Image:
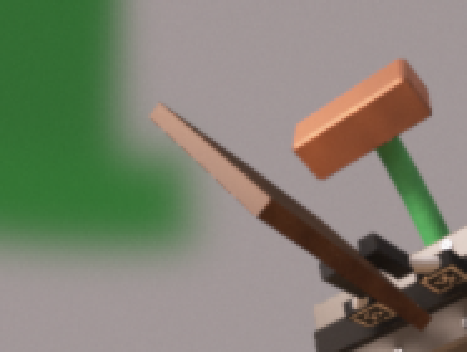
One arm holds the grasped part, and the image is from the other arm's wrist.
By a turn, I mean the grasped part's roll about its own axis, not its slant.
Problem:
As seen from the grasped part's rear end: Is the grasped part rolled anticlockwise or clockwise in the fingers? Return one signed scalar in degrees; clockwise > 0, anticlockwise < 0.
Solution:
+31

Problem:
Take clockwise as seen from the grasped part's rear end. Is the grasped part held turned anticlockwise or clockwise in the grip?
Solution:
clockwise

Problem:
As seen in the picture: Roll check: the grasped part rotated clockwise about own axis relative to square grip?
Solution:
no

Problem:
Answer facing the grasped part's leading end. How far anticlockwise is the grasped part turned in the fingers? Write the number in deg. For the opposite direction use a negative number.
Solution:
+31
